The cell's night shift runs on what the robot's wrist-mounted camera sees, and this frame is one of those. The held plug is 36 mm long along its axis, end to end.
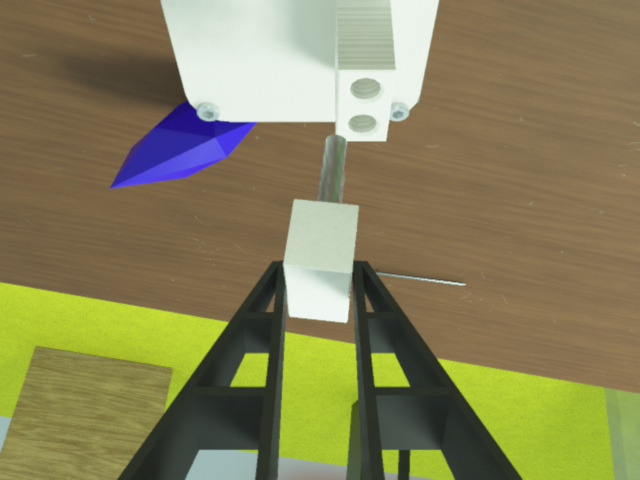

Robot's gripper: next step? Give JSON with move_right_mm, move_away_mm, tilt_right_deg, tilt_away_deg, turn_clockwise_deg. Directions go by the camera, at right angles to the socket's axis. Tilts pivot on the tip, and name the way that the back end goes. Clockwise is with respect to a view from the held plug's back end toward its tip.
{"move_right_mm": 6.7, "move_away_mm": -6.1, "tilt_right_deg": 7, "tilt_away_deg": 1, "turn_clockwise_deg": 0}

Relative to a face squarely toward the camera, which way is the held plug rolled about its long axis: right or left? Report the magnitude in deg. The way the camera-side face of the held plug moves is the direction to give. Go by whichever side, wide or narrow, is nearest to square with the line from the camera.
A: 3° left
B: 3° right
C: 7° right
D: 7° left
A
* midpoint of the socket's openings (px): (363, 109)
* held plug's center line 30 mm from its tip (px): (320, 272)
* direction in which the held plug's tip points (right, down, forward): [0.12, -0.87, 0.49]
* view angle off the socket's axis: 49°
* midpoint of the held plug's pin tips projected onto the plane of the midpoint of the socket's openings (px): (335, 127)
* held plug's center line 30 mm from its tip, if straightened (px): (337, 273)
